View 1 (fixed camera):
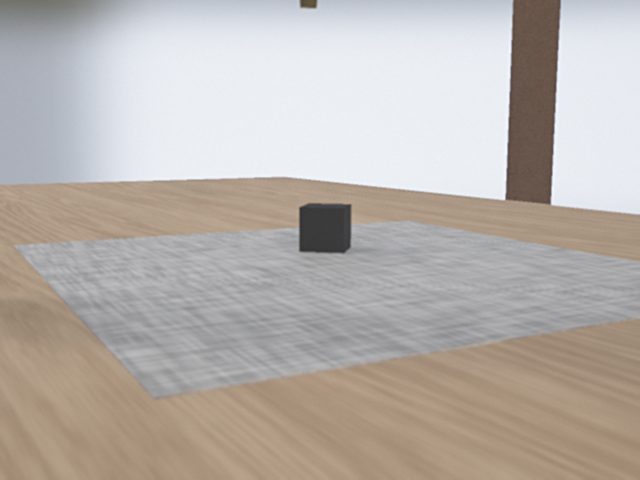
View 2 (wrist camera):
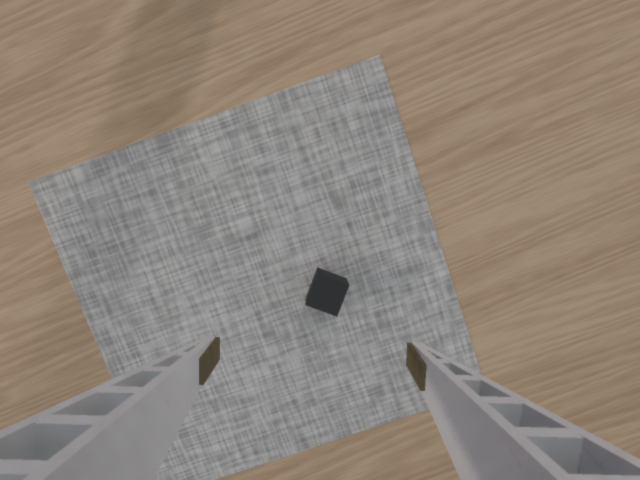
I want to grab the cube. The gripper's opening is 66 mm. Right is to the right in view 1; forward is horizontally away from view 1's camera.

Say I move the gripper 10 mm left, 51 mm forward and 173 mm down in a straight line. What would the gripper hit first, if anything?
The cube
